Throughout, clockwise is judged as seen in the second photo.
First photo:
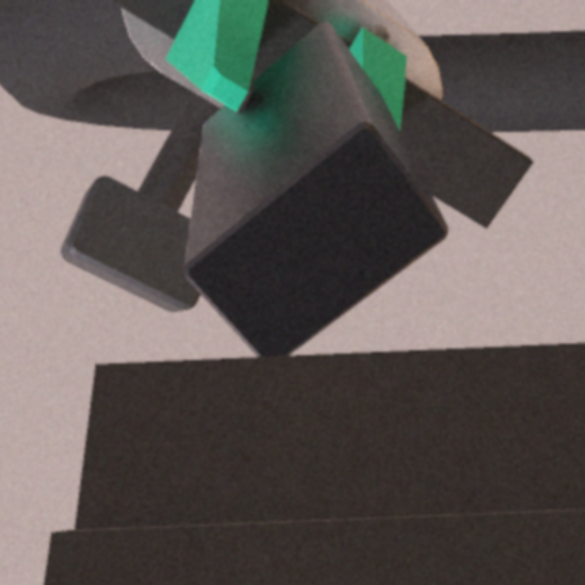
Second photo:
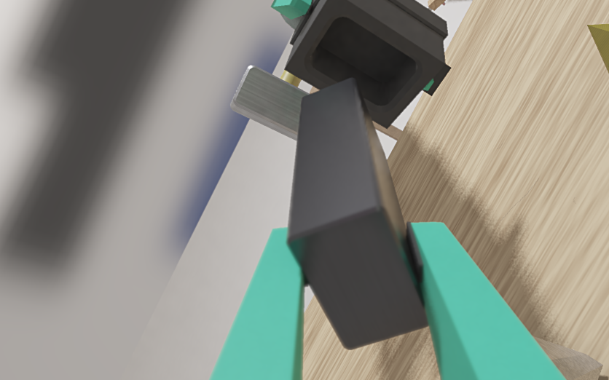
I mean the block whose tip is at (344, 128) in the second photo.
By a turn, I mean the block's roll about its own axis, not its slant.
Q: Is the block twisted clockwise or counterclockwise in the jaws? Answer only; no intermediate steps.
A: Counterclockwise
